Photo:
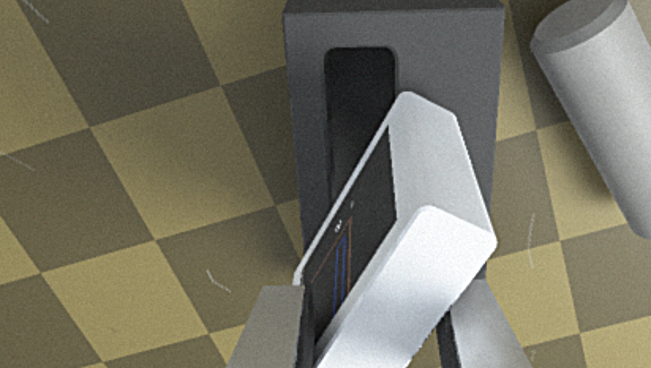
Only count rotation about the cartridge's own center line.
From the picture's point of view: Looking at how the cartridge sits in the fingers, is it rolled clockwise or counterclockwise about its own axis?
clockwise
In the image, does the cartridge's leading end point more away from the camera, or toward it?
away
